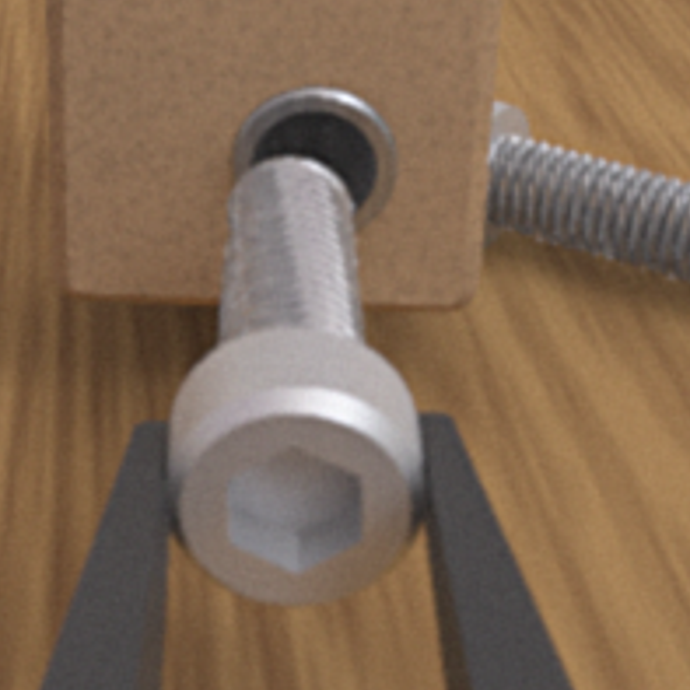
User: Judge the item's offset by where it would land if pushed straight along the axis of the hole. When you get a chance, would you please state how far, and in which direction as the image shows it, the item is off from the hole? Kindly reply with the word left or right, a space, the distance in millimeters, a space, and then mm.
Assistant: left 2.4 mm
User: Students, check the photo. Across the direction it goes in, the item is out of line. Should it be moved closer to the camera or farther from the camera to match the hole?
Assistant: Closer
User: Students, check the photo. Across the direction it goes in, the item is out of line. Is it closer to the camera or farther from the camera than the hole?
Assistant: Farther
